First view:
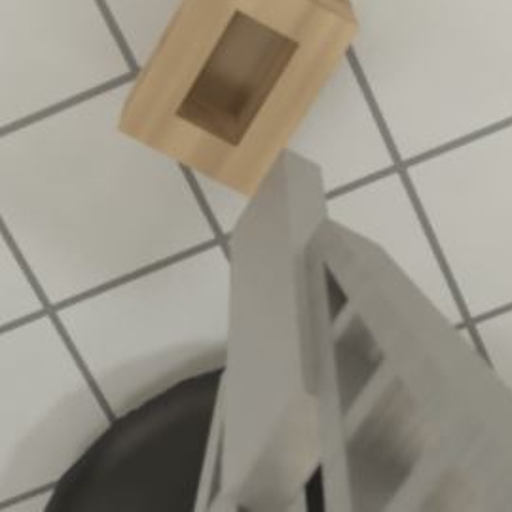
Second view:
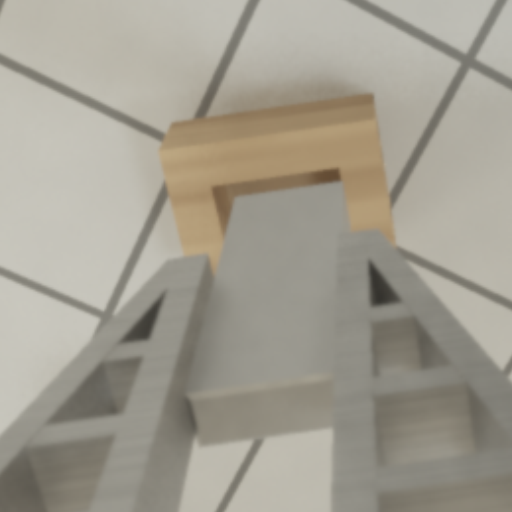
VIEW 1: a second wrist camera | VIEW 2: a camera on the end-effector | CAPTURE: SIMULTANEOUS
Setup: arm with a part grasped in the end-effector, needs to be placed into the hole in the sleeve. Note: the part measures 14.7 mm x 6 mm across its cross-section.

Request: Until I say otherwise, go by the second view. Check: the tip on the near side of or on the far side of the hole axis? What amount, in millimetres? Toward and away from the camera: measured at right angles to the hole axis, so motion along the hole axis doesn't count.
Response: Near side, 10.0 mm
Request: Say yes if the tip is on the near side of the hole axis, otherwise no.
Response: Yes
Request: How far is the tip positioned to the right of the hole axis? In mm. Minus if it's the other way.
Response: 1.6
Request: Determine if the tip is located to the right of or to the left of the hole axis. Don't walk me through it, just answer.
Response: Right
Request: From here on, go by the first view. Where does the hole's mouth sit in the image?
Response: (236, 79)
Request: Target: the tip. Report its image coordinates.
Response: (275, 196)
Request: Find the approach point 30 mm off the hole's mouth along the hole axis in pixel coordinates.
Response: (234, 153)
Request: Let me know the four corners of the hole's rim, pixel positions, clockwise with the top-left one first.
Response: (236, 8), (300, 43), (236, 147), (174, 114)
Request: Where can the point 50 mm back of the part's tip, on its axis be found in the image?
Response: (287, 415)
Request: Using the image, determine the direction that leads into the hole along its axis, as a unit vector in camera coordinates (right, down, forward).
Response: [-0.02, -0.31, 0.95]
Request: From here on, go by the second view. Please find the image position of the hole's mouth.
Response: (282, 211)
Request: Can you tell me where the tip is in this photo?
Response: (293, 208)
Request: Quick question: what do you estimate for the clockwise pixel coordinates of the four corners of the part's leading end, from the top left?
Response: (239, 198), (339, 184), (345, 218), (247, 232)
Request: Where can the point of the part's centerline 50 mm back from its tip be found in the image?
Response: (272, 380)
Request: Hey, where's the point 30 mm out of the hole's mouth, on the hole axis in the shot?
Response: (271, 286)
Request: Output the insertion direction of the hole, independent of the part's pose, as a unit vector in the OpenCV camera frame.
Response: [-0.07, -0.45, 0.89]
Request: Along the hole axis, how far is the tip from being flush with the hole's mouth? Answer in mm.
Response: 25.6 mm
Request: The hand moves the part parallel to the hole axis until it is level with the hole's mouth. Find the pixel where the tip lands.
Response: (299, 152)
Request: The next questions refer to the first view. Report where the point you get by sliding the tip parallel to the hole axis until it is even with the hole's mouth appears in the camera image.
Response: (271, 128)
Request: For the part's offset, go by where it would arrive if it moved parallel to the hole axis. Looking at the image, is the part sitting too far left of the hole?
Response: No
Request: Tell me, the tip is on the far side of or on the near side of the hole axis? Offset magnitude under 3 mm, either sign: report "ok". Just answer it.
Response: Far side
